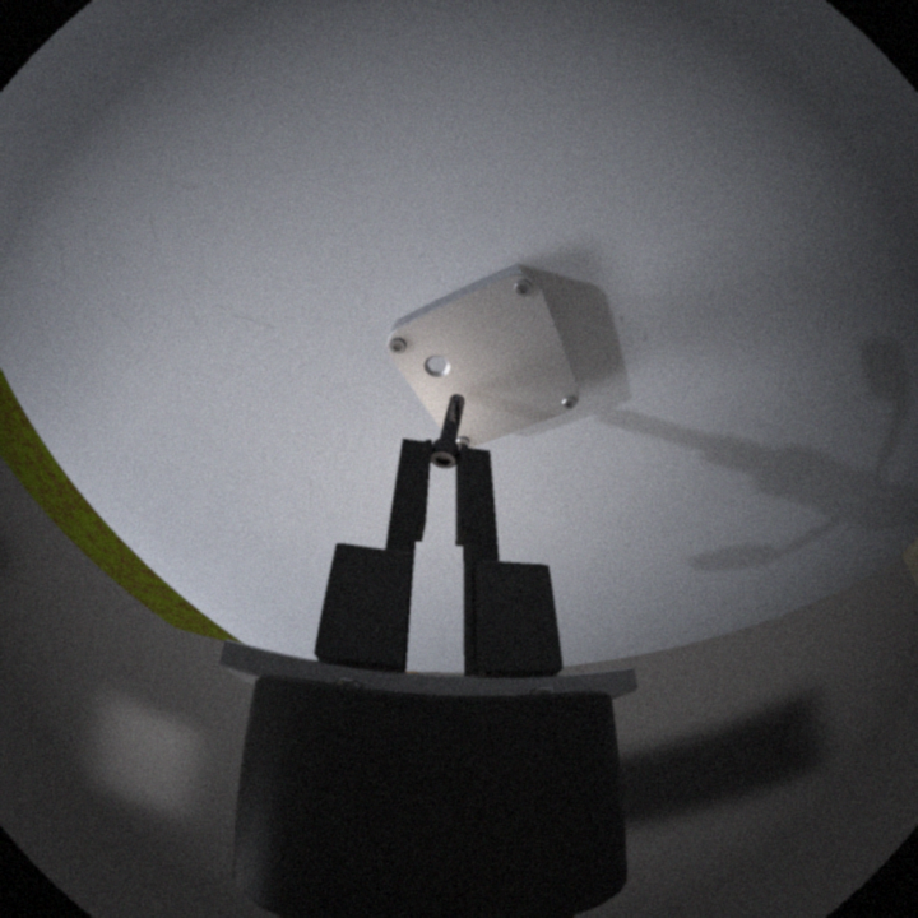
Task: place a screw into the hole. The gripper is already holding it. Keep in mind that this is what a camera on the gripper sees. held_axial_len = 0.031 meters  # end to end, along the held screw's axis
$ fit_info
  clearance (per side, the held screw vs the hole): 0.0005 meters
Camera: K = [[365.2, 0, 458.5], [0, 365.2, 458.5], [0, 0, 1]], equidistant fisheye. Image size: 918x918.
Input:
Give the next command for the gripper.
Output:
Swing the screw's back end 8 degrees right and 5 degrees toward the camera, pivoting on its tip. Shift the screw 8.2 mm left and 12.0 mm toward the camera. Then slide it straight in.
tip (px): (457, 399)
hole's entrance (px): (437, 366)
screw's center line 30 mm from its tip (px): (443, 459)
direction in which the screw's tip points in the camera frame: [0.15, -0.74, 0.65]
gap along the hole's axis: 3.8 mm
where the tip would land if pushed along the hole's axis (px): (457, 394)
